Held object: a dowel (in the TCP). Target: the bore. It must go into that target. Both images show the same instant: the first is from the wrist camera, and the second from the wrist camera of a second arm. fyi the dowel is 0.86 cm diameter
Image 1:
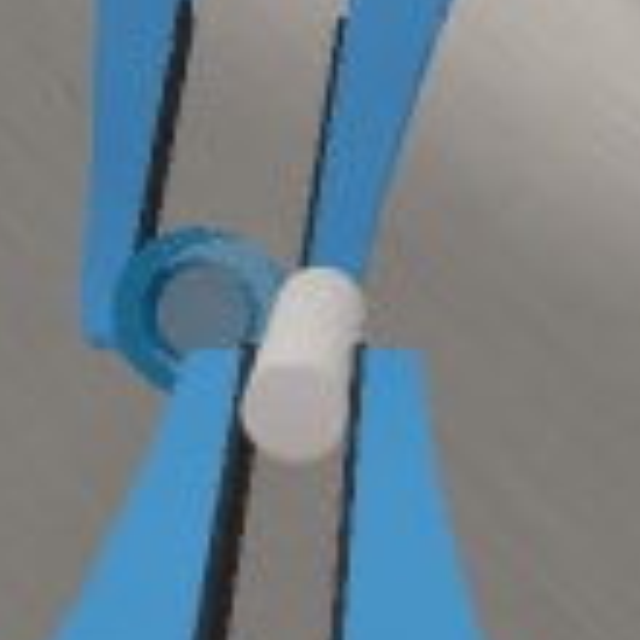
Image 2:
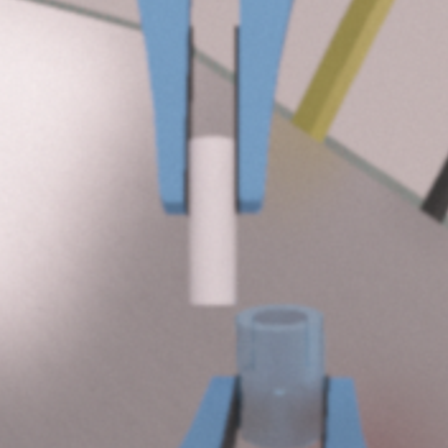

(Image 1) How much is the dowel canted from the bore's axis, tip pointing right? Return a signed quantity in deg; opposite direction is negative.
1
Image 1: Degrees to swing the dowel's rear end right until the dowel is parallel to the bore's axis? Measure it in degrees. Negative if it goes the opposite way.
1
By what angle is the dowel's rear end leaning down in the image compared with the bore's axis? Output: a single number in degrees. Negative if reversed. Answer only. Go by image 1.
16
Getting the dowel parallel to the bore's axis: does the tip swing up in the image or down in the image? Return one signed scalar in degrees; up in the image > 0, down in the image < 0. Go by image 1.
-16
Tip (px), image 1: x=320, y=311
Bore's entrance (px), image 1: x=195, y=312
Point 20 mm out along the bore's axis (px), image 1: x=167, y=309
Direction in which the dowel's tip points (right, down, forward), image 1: [0.01, -0.10, 1.00]
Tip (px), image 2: x=213, y=304
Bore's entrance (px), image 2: x=279, y=317
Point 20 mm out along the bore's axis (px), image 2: x=277, y=212
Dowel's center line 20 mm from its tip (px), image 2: x=211, y=198
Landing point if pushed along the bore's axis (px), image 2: x=213, y=319
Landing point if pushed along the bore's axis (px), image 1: x=322, y=311
